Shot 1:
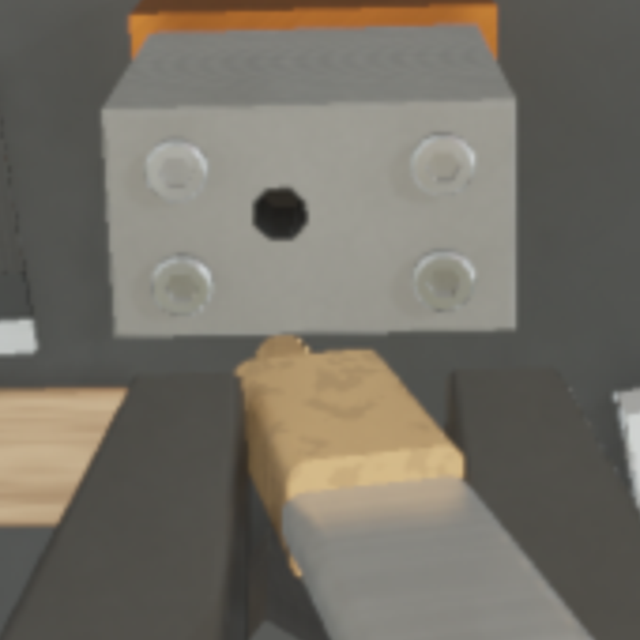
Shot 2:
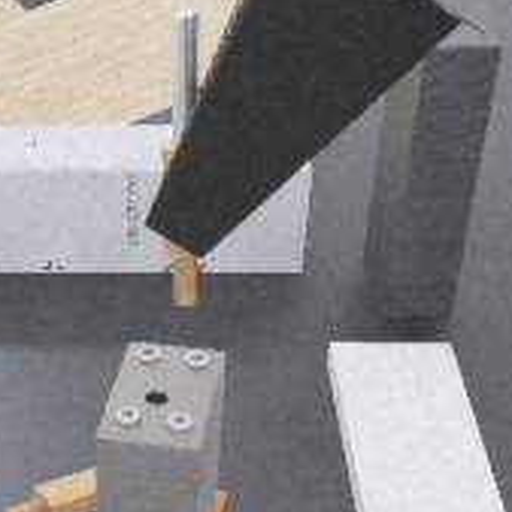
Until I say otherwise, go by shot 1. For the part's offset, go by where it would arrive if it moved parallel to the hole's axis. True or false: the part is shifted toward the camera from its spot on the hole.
False

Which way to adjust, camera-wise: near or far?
Near.

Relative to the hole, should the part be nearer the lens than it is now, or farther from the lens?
Nearer

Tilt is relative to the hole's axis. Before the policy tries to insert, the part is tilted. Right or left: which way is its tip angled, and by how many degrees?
Left, 11.6 degrees

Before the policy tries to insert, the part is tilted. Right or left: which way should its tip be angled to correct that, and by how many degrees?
Right, 11.6 degrees

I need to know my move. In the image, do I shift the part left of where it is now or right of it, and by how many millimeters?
Left of it, 1 mm

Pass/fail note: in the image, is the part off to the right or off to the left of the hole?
Off to the right

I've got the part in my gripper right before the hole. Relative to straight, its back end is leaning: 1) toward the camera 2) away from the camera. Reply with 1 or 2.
1

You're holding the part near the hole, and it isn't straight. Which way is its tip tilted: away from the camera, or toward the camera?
away
